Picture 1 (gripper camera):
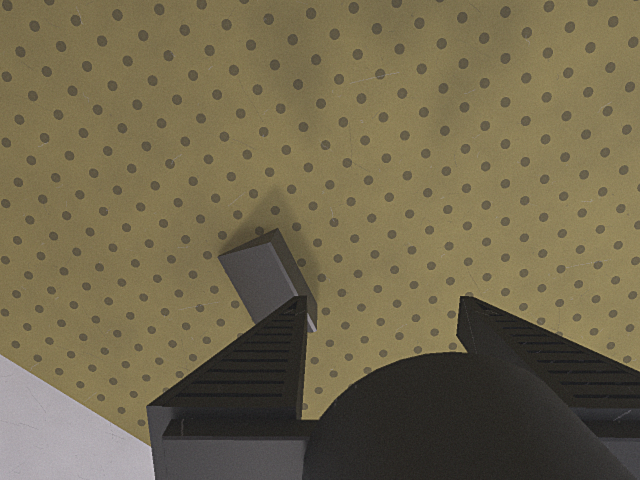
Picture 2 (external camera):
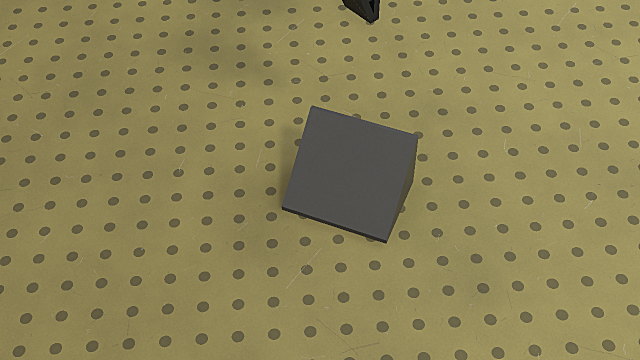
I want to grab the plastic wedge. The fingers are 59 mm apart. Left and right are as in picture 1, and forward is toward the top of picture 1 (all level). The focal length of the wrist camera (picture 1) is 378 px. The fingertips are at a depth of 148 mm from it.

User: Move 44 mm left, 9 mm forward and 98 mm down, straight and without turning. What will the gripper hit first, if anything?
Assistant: The plastic wedge

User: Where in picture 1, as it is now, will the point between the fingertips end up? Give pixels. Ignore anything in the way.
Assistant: (289, 236)

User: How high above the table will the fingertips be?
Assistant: -4 mm
